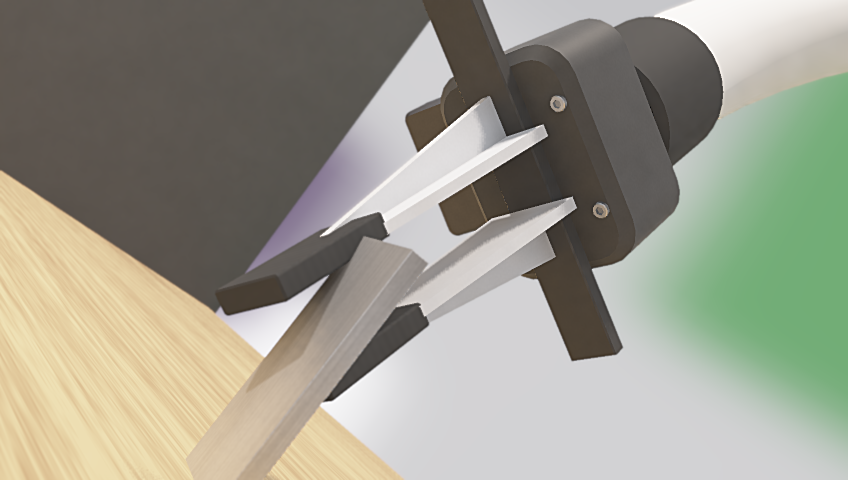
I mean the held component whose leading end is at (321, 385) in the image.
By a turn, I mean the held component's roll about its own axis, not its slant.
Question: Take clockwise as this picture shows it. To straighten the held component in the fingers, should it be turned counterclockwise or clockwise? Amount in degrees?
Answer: Clockwise, 27°
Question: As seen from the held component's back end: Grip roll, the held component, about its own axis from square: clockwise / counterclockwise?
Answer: Clockwise
